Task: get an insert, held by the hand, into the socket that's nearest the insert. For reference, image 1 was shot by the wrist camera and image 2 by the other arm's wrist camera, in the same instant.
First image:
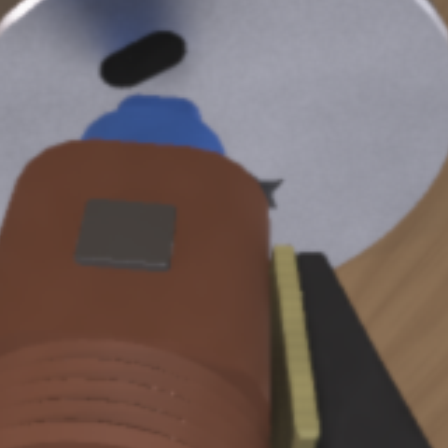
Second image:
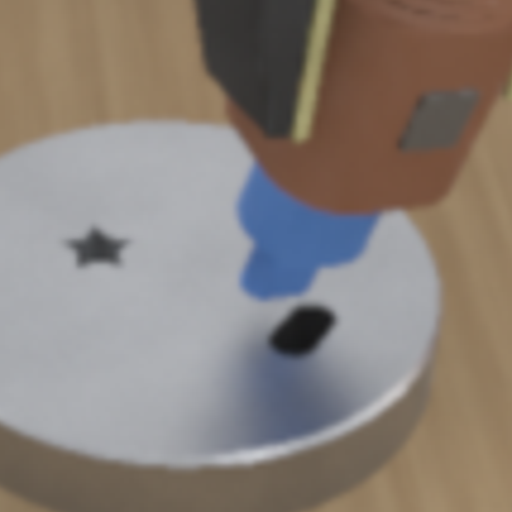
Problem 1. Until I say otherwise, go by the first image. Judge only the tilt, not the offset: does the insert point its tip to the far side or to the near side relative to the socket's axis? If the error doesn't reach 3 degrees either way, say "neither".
far side
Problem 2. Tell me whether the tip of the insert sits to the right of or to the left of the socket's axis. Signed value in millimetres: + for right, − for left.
1.1
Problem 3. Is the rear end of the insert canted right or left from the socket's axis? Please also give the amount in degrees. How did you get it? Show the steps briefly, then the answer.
Tip at (159, 112)
50 mm back along its center line: (115, 393)
If it were straight, that would be at (214, 445)
The difference has a component of 87.4 px left
At about 9.98 px/mm, that's 87.4 / 9.98 = 8.8 mm
Its rear end leans asin(8.8 / 50) = 10° that way, so its tip points right
Answer: left, 10 degrees
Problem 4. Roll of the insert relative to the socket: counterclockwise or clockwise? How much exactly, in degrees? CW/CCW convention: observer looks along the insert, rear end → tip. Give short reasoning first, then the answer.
Across its tip, its midline runs from (119, 109) to (198, 115)
Matched to the socket, that would run from (125, 127) to (193, 97)
So it's rolled about 32° clockwise
Answer: clockwise, 32 degrees
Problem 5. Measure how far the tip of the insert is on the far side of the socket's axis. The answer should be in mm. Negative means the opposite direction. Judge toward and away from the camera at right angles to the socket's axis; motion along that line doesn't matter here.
5.7
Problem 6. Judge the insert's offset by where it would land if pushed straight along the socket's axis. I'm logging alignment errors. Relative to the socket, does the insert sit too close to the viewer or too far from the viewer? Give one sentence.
It sits too far from the viewer.
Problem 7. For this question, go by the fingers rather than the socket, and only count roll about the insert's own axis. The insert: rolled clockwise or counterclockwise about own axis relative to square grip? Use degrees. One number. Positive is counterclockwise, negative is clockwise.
-1
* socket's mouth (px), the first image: (142, 60)
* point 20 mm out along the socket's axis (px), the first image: (159, 165)
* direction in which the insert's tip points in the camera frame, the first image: [0.08, -0.50, 0.86]
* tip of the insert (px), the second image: (274, 284)
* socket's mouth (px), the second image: (302, 329)
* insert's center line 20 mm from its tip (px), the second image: (321, 179)
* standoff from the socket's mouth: 4.8 mm
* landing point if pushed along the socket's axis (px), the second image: (271, 310)
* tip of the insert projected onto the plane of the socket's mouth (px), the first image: (155, 89)
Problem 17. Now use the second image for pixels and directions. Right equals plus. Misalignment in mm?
-4.6 mm
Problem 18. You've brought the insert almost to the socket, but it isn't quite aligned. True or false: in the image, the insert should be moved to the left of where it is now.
False
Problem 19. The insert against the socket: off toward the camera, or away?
away
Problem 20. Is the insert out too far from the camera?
Yes
